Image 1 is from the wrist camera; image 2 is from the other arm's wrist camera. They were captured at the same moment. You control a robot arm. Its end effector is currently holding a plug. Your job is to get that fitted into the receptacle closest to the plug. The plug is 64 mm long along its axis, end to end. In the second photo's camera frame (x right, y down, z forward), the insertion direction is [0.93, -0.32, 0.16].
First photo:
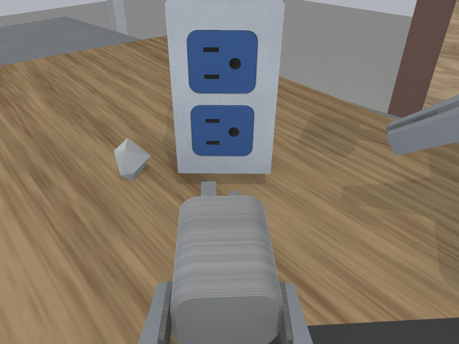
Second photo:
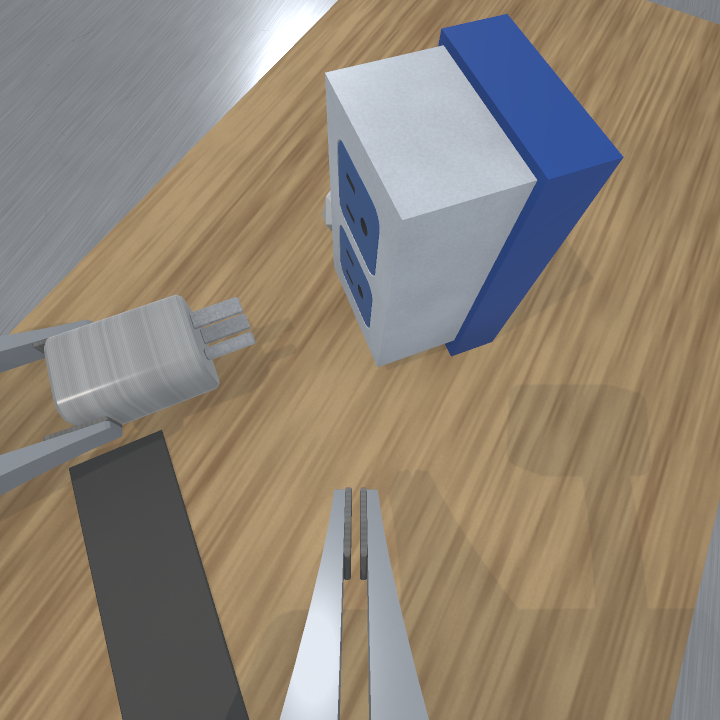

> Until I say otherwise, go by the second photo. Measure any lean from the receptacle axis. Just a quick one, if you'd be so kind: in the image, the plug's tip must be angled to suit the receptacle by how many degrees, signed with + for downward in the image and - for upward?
+2°
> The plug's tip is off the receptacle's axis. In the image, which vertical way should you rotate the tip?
Down
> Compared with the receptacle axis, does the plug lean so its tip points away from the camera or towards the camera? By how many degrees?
Away, 1°
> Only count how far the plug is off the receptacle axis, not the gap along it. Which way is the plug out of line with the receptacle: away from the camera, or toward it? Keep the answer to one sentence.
It is out of line away from the camera.
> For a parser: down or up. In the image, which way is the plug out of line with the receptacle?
down
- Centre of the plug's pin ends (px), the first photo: [220, 194]
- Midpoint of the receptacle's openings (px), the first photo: [222, 132]
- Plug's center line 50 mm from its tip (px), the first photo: [225, 285]
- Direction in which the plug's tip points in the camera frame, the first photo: [-0.05, -0.55, 0.83]
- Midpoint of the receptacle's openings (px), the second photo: [354, 278]
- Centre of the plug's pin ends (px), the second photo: [248, 323]
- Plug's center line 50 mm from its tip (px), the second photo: [112, 373]
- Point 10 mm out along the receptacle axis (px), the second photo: [329, 286]
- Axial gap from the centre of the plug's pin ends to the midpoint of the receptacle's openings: 42.1 mm
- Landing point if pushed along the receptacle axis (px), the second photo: [354, 290]
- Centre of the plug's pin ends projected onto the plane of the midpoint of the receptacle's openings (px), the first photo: [222, 146]
